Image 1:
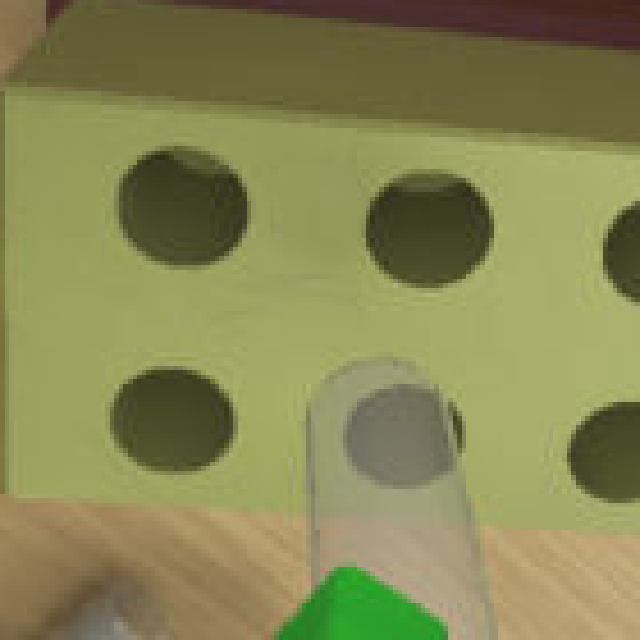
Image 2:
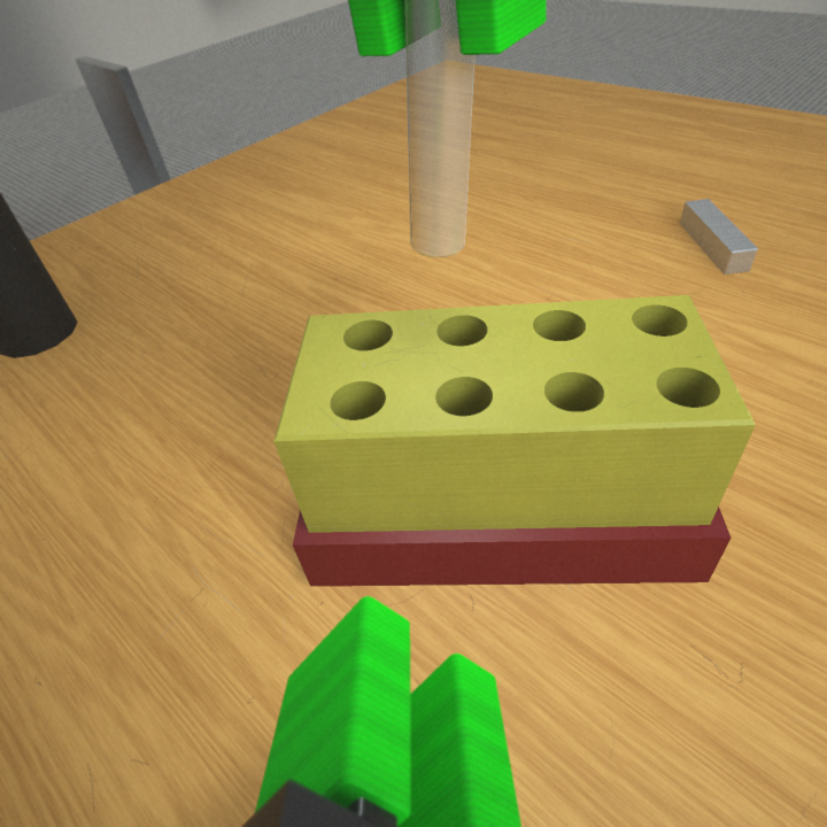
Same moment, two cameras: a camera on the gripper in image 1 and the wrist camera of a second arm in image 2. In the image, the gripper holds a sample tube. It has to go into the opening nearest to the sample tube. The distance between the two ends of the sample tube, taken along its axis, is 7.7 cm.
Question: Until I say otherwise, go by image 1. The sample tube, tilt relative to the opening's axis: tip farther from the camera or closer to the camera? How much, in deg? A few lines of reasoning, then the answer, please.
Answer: If it were straight, the sample tube would be seen about 32° from end-on
It's seen about 33° from end-on
Its rear end leans 33 - 32 = 1° farther from the camera, so its tip points closer to the camera
Final answer: Closer, 1°
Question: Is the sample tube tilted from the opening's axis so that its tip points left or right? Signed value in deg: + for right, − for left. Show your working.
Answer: Tip at (377, 417)
20 mm back along its center line: (391, 529)
If it were straight, that would be at (375, 526)
The difference has a component of 16.0 px right
At about 10.34 px/mm, that's 16.0 / 10.34 = 1.5 mm
Its rear end leans asin(1.5 / 20) = 4° that way, so its tip points left
Final answer: -4
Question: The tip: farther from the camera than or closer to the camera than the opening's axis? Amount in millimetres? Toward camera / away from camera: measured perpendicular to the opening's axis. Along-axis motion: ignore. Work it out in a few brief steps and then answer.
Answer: Image 1: tip at (377, 417), opening at (429, 230)
Image 2: tip at (437, 244), opening at (462, 330)
Let g be the gap along the axis, d the offset away from image 1's camera, and s the offset to the right in image 1
s ≈ -6.8 mm
In image 1 it looks 20.3 mm out along the axis: 0.4 g + 0.91 d + 0.04 s = 20.3
In image 2 it looks 25.0 mm out along the axis: 0.8 g - 0.6 d + 0.07 s = 25.0
Solving: g = 36.7 mm, d = 6.5 mm
Final answer: Farther, 6.5 mm
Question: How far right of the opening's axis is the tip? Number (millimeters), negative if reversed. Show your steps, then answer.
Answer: Tip at (377, 417), opening at (429, 230)
Gap along the axis ≈ 36.7 mm
Pushed straight in, it lands at (379, 274)
Its miss has a component of 50.2 px left
Scale that way ≈ 7.39 px/mm
Offset = 50.2 / 7.39 = 6.8 mm
Final answer: -6.8
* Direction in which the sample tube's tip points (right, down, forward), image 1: [-0.15, -0.39, 0.91]
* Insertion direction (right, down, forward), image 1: [-0.08, -0.37, 0.93]
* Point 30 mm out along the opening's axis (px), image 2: (458, 251)
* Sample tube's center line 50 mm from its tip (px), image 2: (440, 48)
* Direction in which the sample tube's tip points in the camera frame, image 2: [0.02, 0.70, 0.72]
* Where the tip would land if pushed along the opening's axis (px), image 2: (444, 344)
